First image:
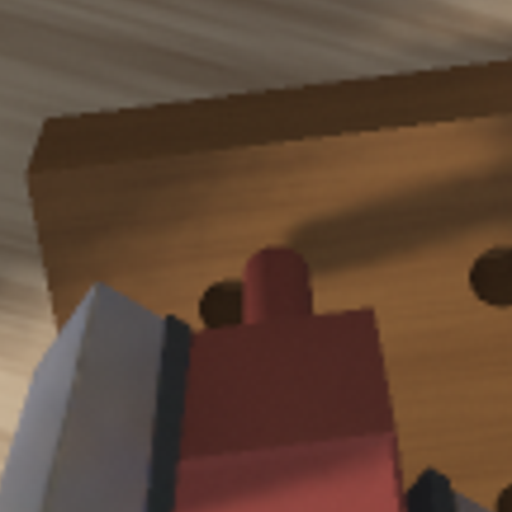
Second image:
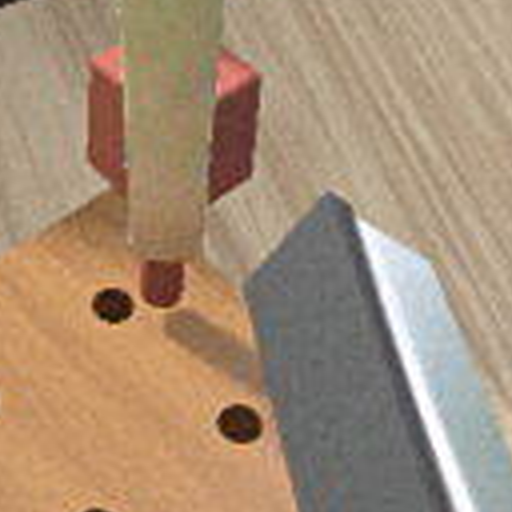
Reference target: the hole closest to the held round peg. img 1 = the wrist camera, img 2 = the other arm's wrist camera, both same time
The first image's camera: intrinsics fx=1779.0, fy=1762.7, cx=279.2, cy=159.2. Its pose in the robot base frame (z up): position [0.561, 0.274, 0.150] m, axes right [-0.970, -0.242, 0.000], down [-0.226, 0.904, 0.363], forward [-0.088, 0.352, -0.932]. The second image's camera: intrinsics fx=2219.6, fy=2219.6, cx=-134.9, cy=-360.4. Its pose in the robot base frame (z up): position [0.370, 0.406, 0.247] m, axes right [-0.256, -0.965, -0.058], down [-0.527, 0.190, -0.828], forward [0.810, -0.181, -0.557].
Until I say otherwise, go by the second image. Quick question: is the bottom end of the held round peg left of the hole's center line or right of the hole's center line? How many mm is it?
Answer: right, 6.1 mm
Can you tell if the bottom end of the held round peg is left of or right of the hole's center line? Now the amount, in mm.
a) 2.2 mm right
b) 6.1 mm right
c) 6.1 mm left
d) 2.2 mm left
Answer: b
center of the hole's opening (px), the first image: (232, 309)
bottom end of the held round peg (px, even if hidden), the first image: (276, 273)
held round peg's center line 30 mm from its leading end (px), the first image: (288, 456)
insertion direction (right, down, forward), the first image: [0.00, -0.36, 0.93]
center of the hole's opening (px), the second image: (113, 305)
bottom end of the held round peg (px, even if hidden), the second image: (160, 294)
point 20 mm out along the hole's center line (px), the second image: (113, 199)
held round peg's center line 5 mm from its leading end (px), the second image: (162, 268)
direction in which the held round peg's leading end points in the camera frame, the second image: [0.03, 0.82, 0.57]
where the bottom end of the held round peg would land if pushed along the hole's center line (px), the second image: (160, 309)
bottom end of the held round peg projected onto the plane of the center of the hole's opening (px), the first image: (276, 258)
